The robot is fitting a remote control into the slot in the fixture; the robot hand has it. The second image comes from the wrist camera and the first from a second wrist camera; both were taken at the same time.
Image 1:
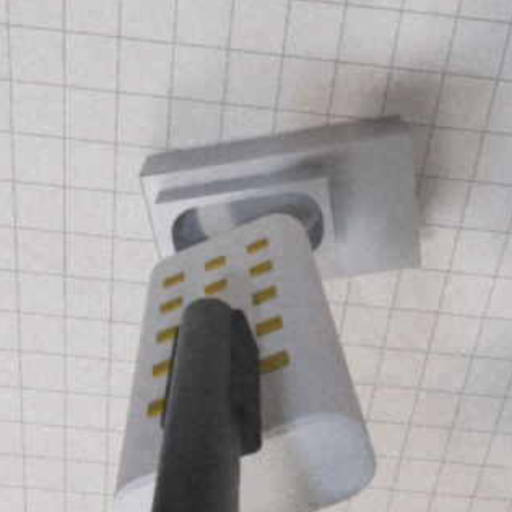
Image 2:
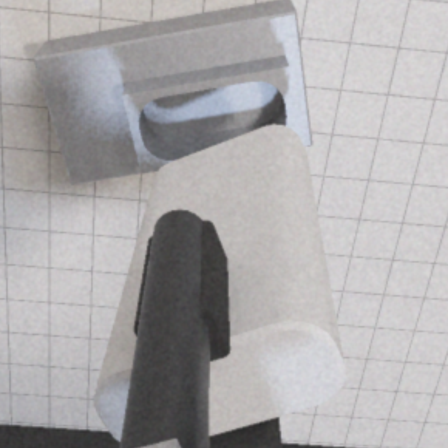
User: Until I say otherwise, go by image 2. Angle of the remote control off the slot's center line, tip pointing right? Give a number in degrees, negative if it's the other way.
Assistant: 3
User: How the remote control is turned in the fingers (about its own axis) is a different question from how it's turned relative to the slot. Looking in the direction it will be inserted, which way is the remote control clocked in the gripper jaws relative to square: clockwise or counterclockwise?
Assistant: Counterclockwise
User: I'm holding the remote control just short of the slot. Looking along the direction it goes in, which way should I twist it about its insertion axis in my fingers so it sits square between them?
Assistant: Clockwise
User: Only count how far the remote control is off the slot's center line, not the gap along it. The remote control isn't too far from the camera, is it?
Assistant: Yes, it is.
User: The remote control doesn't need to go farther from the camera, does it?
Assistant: No, it doesn't.
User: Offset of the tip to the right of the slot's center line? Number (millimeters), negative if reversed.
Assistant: 4.0
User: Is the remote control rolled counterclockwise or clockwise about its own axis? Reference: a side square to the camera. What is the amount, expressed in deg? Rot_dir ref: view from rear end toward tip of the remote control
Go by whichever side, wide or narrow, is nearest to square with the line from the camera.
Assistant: counterclockwise, 26 degrees
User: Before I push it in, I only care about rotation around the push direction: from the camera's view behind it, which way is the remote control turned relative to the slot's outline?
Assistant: Counterclockwise
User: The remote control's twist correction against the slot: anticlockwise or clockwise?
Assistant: The twist correction is clockwise.
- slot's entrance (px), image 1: (247, 232)
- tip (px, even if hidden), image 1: (230, 265)
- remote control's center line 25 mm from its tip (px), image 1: (232, 313)
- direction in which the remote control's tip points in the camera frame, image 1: [-0.04, -0.44, 0.90]
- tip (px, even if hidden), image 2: (229, 172)
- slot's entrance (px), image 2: (212, 122)
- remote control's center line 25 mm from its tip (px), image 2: (226, 218)
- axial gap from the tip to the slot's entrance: 28.6 mm
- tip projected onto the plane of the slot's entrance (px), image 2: (226, 131)
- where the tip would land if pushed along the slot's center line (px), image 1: (233, 222)
